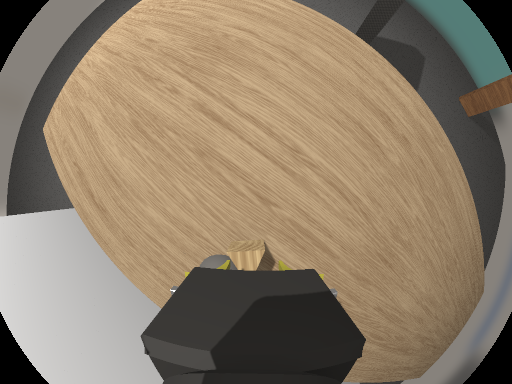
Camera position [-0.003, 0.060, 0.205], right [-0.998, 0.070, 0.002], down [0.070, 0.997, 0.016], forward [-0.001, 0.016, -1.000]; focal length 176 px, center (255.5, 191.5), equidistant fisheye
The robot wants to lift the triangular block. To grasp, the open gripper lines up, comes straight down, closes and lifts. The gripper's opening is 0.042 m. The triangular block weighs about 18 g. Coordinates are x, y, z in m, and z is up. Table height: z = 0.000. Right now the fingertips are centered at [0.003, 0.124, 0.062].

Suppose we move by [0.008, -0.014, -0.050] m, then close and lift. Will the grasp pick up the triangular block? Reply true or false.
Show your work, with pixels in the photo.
Open fingertips: [228, 234] and [265, 234]
Their height above the table: 0.012 m
Way in: clear.
Between the pads: nothing. They close 0.006 m to the side of it.
Answer: false

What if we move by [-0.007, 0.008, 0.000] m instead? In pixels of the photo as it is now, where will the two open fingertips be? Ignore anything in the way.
[239, 270] and [286, 270]

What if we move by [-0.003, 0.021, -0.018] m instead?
[238, 273] and [280, 274]

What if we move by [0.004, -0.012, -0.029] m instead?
[229, 240] and [270, 241]

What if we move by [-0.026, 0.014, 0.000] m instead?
[260, 275] and [306, 274]
